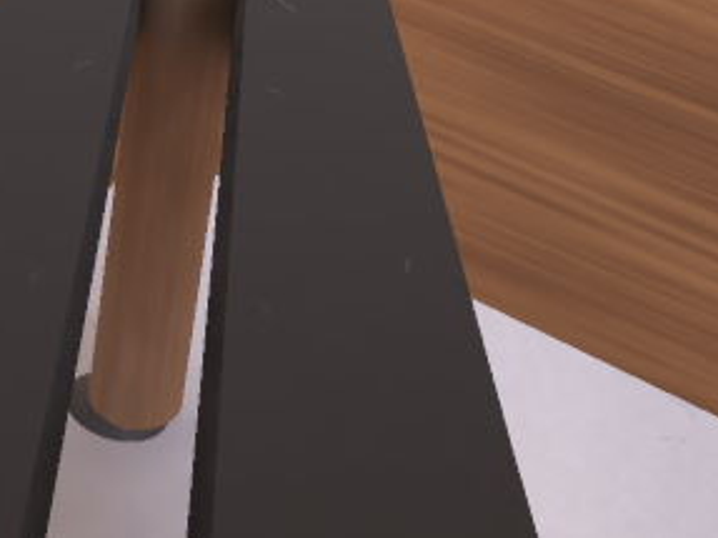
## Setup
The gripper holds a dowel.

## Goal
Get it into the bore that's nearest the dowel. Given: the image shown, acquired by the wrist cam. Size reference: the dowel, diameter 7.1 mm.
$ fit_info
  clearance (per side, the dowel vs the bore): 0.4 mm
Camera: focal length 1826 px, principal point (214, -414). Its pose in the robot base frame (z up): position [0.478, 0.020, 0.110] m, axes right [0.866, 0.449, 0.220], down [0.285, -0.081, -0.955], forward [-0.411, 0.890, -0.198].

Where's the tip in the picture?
(134, 404)

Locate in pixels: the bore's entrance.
(117, 405)

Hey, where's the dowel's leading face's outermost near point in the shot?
(128, 430)

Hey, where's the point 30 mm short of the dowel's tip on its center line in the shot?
(182, 51)

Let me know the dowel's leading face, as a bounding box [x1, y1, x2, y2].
[99, 379, 169, 430]

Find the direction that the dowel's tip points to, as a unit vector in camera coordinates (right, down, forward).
[-0.12, 0.95, 0.28]

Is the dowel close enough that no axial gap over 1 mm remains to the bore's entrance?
Yes

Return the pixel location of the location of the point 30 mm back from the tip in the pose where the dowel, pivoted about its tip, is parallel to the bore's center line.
(222, 42)

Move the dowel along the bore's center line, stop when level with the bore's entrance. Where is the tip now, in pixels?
(133, 410)

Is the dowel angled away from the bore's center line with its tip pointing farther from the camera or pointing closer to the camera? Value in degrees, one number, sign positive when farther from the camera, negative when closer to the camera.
4.9

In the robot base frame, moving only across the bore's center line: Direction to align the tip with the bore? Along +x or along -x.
-x

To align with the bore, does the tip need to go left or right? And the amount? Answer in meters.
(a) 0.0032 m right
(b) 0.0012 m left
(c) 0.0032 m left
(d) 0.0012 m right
b

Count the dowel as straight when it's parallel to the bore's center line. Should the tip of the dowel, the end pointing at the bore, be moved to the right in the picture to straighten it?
No

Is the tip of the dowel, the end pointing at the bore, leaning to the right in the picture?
Yes

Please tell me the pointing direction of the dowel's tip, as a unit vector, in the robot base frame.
[0.05, 0.11, -0.99]

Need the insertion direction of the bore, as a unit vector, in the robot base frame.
[0.00, 0.00, -1.00]
